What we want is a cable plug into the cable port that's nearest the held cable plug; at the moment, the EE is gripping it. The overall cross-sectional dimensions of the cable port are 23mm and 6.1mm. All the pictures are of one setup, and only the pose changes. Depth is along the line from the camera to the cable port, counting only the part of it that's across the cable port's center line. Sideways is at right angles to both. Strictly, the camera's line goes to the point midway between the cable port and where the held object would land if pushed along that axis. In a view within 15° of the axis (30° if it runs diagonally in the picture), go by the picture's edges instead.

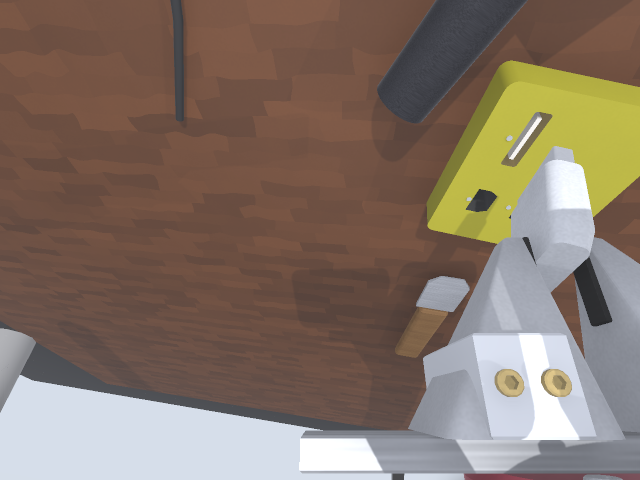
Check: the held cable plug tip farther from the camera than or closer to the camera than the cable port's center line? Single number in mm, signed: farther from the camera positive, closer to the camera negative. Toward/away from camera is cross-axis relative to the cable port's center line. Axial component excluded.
-3.9

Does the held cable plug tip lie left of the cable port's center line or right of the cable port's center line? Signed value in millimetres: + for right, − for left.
1.3

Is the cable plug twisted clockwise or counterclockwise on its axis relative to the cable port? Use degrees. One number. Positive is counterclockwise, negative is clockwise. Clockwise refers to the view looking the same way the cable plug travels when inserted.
5

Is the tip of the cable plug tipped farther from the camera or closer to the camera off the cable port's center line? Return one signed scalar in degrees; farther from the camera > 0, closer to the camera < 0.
7

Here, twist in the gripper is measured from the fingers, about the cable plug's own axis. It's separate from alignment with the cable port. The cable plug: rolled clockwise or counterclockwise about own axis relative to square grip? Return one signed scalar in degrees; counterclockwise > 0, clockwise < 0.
-2
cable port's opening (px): [525, 141]
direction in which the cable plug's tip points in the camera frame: [0.35, -0.72, 0.60]

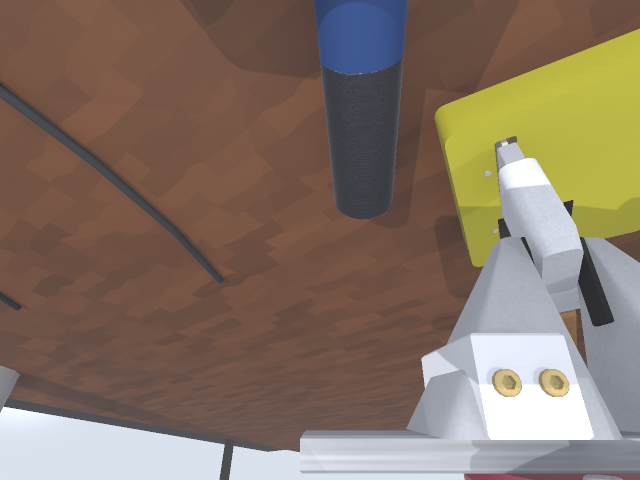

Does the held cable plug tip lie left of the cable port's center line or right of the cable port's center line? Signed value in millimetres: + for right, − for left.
-0.3

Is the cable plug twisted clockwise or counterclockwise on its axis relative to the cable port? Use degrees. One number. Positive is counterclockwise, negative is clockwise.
0

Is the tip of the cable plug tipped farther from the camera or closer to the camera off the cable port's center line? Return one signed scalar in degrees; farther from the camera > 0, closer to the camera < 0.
0

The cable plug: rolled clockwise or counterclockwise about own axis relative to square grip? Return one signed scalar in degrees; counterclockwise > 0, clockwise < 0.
26
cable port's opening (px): [507, 167]
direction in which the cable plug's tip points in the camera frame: [0.00, -0.78, 0.62]

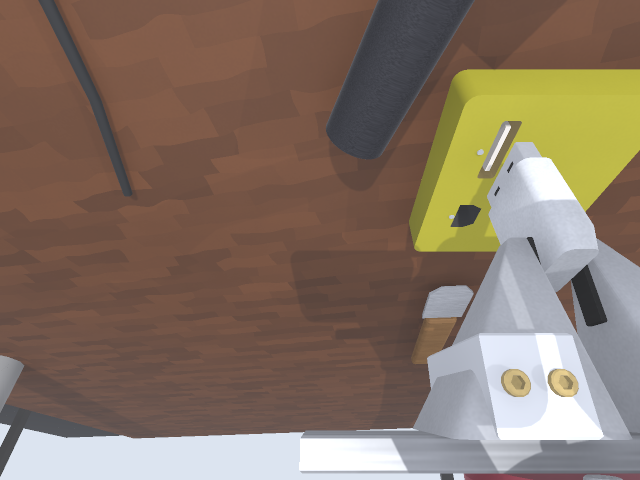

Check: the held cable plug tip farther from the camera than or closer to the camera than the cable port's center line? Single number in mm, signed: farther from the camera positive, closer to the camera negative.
0.0

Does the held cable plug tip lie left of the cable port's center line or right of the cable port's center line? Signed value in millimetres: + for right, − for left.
0.0

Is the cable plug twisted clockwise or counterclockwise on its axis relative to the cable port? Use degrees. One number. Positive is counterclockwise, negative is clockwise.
0

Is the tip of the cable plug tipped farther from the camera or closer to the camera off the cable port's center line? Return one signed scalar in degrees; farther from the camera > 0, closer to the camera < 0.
0

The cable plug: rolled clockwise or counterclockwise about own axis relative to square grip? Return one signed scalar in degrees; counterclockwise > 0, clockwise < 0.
0
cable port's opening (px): [497, 151]
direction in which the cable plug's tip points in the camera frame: [0.00, -0.78, 0.62]
